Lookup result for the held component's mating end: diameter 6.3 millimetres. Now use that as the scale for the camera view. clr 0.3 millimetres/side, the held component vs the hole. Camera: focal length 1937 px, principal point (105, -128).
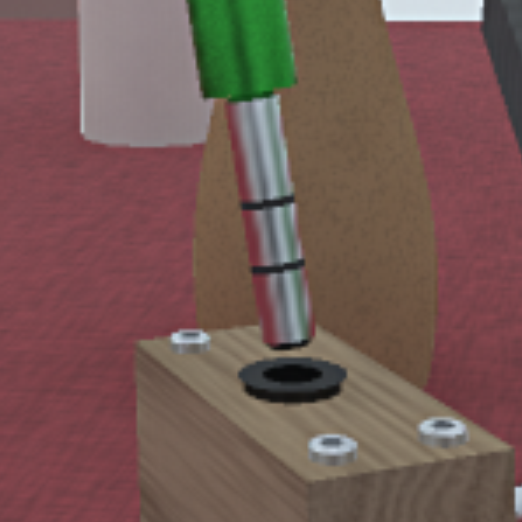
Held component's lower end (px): (290, 346)
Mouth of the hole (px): (292, 374)
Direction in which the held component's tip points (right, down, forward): [0.15, 0.99, -0.07]
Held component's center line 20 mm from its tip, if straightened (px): (285, 176)
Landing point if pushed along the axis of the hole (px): (291, 374)
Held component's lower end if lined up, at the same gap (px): (291, 345)
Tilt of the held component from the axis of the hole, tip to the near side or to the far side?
Near side
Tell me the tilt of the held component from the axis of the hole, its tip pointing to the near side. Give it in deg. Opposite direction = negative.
6.3
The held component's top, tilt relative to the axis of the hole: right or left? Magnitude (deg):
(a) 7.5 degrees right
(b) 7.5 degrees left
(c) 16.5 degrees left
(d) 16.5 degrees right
b
